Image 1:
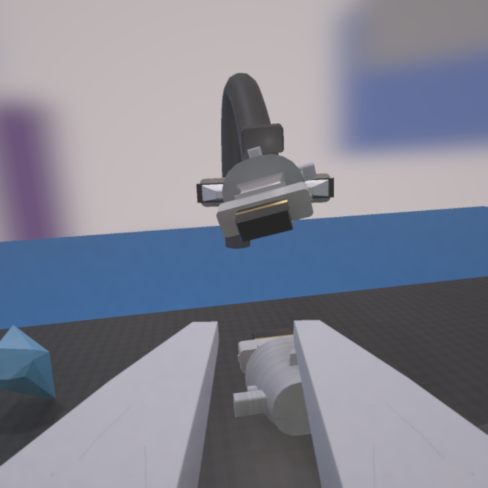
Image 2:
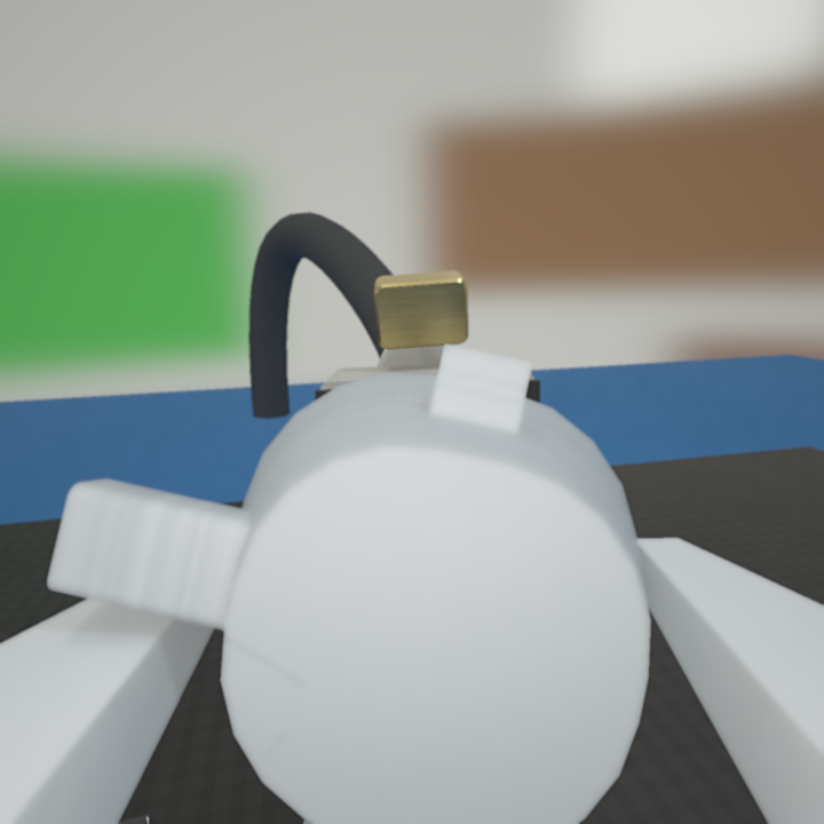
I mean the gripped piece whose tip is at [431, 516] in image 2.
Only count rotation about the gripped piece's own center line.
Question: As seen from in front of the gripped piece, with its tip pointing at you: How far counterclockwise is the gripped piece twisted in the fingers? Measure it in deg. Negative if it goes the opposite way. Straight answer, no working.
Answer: 13
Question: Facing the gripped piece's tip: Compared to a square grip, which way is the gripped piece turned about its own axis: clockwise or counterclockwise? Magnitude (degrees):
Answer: counterclockwise, 13°
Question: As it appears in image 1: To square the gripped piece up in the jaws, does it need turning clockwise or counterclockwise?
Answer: clockwise
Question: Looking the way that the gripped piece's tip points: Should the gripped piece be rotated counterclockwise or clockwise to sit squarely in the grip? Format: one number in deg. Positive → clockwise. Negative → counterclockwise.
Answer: -13
